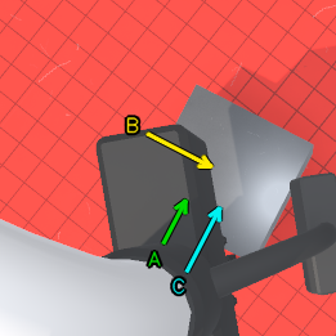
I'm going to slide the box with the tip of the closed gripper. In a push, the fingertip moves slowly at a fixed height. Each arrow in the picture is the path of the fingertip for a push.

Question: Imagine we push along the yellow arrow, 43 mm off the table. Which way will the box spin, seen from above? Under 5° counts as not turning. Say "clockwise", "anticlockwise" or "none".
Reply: none
